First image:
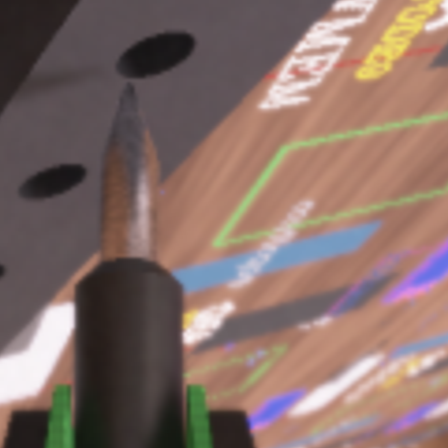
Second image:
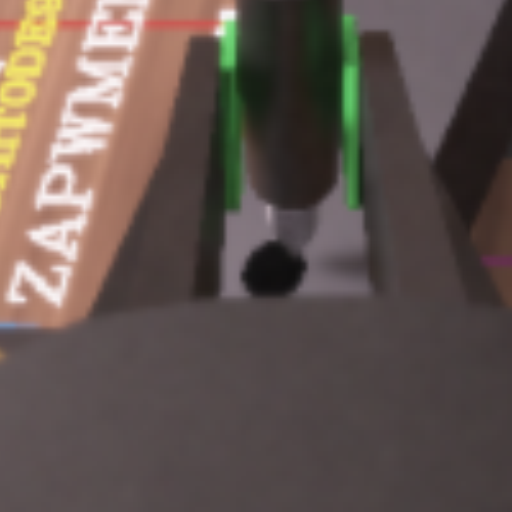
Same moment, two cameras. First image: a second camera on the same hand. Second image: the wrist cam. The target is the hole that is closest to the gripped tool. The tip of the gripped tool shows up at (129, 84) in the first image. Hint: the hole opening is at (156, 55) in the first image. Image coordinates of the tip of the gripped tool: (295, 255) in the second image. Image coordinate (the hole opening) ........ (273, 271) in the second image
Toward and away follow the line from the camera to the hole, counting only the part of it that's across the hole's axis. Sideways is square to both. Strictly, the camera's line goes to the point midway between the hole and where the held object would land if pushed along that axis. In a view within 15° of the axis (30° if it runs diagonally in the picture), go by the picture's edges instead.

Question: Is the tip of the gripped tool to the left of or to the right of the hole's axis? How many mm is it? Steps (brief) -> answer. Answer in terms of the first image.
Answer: Tip at (129, 84), hole at (156, 55)
Gap along the axis ≈ 2.1 mm
Pushed straight in, it lands at (122, 68)
Its miss has a component of 35.8 px left
Scale that way ≈ 9.68 px/mm
Offset = 35.8 / 9.68 = 3.7 mm
=> left, 3.7 mm

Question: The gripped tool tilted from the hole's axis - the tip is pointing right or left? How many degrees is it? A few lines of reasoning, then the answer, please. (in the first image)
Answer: Tip at (129, 84)
30 mm back along its center line: (129, 370)
If it were straight, that would be at (232, 352)
The difference has a component of 102.4 px left
At about 10.54 px/mm, that's 102.4 / 10.54 = 9.7 mm
Its tail end leans asin(9.7 / 30) = 19° that way, so its tip points right
=> right, 19°
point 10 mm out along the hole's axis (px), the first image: (189, 137)
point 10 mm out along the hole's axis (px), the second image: (245, 238)
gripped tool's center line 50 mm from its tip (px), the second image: (289, 31)
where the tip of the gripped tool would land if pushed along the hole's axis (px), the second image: (300, 262)
